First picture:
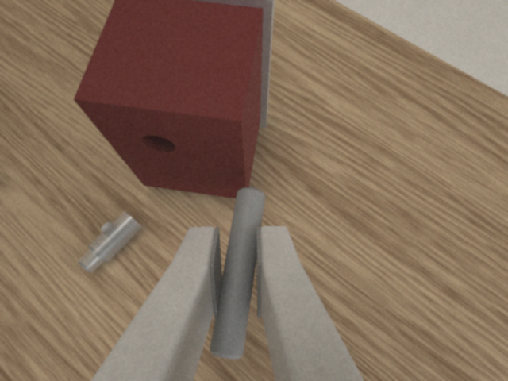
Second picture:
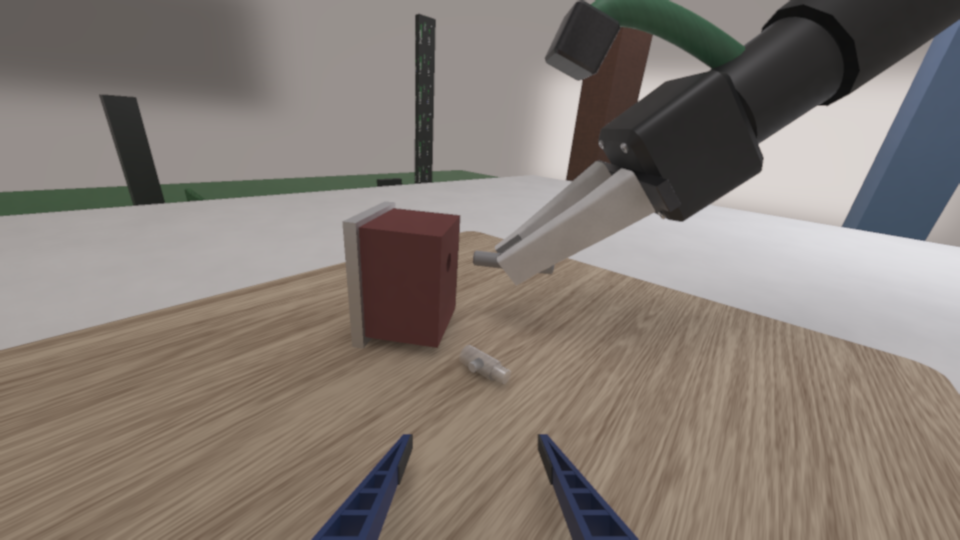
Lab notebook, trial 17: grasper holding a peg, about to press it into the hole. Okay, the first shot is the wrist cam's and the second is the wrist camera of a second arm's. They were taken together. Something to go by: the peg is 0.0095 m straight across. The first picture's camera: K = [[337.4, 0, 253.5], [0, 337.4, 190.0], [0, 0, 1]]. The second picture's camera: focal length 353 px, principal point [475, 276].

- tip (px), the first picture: [251, 191]
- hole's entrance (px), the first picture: [158, 144]
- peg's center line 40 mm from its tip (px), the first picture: [231, 319]
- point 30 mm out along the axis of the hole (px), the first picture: [133, 233]
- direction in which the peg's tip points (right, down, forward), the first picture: [0.14, -0.92, 0.36]
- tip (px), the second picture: [473, 257]
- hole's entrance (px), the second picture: [448, 262]
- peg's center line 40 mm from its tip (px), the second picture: [537, 265]
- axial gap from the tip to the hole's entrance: 9 mm
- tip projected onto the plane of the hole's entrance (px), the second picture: [459, 256]
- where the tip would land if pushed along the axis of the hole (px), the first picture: [255, 167]
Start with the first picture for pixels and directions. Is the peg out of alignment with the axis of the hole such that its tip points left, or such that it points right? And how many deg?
0°
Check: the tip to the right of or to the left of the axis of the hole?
right
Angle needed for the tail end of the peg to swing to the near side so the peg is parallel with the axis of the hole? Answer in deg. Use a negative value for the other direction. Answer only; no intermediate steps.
0
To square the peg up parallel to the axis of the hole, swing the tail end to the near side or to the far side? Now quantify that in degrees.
0°
